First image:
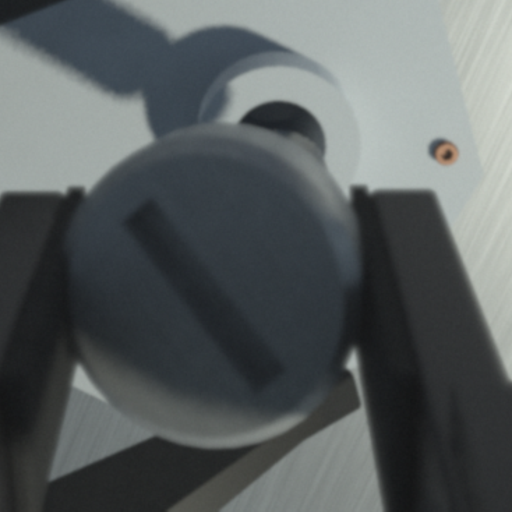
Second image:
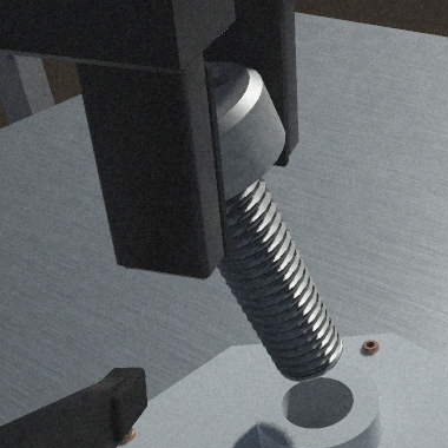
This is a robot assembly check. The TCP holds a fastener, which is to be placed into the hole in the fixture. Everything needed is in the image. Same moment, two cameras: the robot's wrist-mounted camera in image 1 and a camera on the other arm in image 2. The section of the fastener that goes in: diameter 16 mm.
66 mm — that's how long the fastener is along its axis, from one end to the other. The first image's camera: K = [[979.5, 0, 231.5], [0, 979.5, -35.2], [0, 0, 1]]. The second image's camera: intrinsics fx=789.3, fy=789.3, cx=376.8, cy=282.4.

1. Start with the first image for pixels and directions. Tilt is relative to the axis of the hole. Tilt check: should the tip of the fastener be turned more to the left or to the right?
left
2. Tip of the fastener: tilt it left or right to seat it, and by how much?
Left by 8°
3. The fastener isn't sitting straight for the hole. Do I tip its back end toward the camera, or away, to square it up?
Away
